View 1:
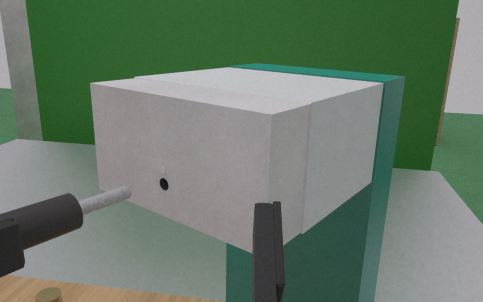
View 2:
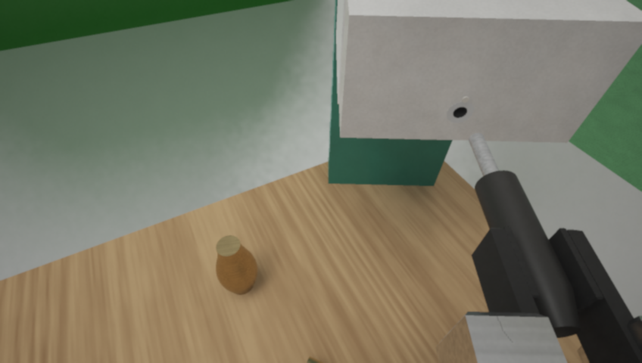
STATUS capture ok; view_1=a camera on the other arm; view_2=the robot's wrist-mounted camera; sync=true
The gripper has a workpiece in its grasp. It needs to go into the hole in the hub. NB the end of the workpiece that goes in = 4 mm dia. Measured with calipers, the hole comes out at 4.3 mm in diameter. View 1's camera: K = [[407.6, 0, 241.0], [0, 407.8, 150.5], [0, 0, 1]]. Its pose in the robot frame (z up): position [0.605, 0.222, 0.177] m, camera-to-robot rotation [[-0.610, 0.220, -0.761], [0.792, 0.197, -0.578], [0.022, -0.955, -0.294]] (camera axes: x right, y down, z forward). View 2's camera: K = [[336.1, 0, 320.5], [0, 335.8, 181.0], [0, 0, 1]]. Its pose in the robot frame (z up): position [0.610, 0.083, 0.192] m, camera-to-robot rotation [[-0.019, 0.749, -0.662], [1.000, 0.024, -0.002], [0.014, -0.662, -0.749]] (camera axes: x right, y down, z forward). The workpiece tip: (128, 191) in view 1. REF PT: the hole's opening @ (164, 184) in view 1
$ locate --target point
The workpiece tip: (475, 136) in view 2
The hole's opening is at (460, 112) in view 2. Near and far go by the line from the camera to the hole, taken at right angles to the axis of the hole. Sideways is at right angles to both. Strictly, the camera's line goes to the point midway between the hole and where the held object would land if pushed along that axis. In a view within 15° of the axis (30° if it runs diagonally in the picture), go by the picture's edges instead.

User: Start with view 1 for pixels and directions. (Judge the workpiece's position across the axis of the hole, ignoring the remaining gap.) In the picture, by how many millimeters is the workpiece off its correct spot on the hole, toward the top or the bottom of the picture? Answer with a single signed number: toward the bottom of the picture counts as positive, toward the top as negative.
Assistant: -1.7 mm
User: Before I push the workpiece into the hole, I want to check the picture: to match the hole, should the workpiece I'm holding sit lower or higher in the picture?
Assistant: lower
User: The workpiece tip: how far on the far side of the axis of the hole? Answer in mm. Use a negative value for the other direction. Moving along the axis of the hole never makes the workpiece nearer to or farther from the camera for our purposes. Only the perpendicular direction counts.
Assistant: -1.0
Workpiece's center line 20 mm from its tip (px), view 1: (65, 213)
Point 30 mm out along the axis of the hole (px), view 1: (80, 215)
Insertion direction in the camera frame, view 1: [0.61, -0.22, 0.76]
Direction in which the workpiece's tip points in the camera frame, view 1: [0.61, -0.21, 0.76]
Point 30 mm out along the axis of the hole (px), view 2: (489, 183)
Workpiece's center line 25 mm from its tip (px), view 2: (505, 206)
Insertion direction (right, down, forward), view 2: [0.02, -0.75, 0.66]
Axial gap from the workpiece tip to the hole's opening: 14.1 mm
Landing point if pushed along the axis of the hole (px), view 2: (462, 107)
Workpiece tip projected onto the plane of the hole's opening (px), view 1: (164, 178)
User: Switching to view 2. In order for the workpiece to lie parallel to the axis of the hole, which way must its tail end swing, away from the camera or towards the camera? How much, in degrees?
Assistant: 1° away
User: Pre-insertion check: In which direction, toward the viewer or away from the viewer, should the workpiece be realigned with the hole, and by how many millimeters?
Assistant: Away from the viewer, 1.6 mm
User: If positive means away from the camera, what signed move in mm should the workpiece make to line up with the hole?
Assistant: +1.6 mm
